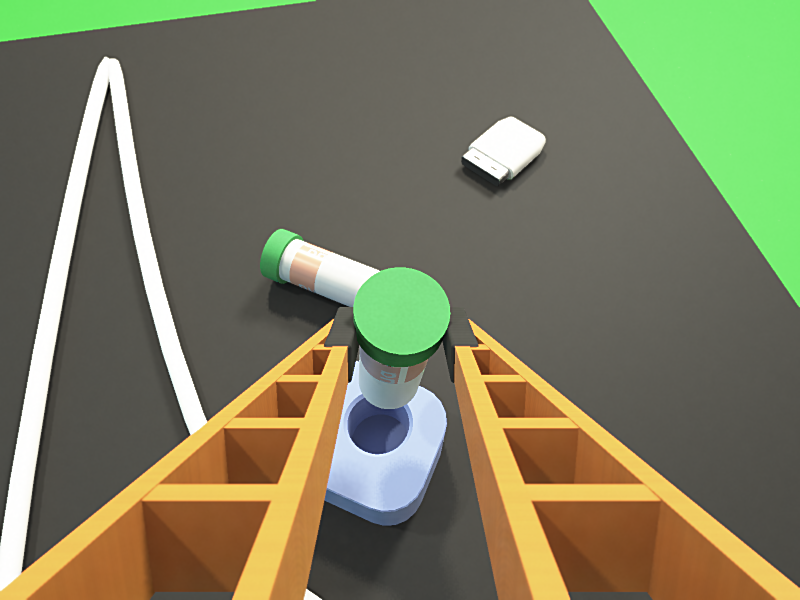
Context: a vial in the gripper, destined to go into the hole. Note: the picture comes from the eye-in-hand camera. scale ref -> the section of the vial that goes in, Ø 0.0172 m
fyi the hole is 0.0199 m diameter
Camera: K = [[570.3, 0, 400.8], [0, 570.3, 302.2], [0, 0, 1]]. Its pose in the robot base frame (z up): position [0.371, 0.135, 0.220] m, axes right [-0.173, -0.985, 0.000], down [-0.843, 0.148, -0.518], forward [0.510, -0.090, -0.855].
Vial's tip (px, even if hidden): (388, 380)
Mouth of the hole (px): (378, 422)
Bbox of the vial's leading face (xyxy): [361, 355, 415, 407]
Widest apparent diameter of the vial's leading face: 54 px
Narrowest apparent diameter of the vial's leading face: 51 px
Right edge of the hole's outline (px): (409, 419)
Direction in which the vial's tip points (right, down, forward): [-0.08, 0.45, 0.89]
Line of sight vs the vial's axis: 20 degrees
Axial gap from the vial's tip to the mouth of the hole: 25.2 mm
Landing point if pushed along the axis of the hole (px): (390, 412)

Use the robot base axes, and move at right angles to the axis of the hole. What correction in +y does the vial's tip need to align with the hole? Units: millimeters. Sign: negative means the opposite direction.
4.3

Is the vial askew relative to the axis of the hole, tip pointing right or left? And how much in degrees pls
Left, 4 degrees

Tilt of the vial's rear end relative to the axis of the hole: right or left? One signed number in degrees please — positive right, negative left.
4

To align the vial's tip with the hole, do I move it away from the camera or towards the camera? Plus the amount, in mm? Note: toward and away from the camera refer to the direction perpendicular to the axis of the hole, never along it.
Towards, 3.0 mm

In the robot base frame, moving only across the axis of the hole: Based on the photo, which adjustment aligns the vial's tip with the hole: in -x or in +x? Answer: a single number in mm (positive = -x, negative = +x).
2.6

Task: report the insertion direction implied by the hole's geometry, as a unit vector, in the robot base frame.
[0.00, 0.00, -1.00]

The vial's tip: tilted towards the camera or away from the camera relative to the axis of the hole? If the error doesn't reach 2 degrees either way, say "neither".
Away

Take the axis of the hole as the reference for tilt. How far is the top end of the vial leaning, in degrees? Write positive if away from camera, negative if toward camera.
-4°

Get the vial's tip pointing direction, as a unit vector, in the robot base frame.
[0.08, 0.07, -0.99]

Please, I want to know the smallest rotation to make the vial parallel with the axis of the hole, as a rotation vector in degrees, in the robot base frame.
[-4, 5, 0]

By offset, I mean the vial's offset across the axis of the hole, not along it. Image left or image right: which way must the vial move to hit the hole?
Image left

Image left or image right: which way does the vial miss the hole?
Image right
